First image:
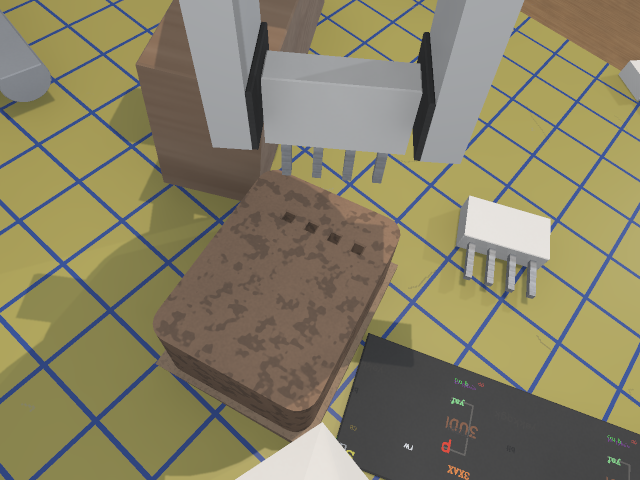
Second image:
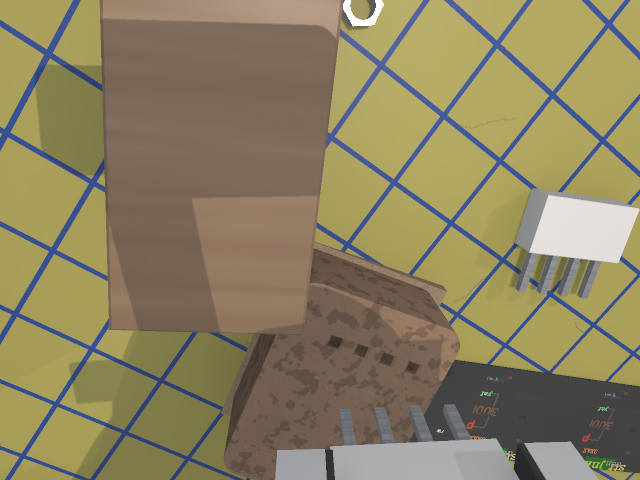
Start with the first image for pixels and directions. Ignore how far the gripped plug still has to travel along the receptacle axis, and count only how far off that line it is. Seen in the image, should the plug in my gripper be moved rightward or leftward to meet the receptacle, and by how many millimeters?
Leftward, 1 mm
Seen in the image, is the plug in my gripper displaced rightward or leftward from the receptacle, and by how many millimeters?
Rightward, 1 mm
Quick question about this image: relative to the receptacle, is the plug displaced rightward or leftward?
It's displaced rightward.
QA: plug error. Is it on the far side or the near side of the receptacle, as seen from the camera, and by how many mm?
Far side, 2 mm
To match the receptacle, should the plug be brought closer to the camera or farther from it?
Closer
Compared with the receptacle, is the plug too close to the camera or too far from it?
Too far
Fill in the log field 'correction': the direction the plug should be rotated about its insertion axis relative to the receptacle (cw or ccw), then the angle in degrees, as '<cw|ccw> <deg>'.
cw 23
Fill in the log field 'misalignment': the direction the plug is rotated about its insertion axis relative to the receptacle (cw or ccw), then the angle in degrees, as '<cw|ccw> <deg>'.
ccw 23
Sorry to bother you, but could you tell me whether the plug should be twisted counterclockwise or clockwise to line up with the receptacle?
Clockwise
